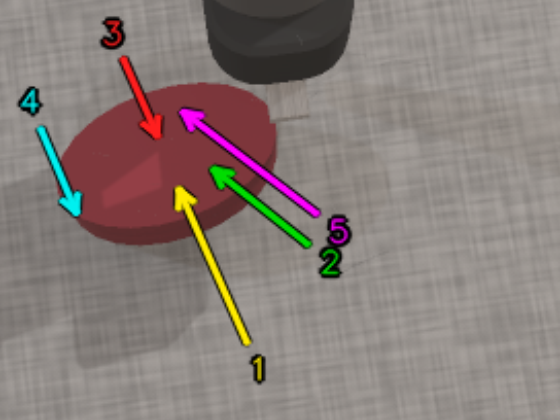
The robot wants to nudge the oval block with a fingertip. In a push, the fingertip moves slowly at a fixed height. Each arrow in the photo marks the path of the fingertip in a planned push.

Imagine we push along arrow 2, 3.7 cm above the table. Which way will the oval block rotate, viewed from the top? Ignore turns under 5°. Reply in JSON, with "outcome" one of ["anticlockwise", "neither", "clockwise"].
{"outcome": "anticlockwise"}
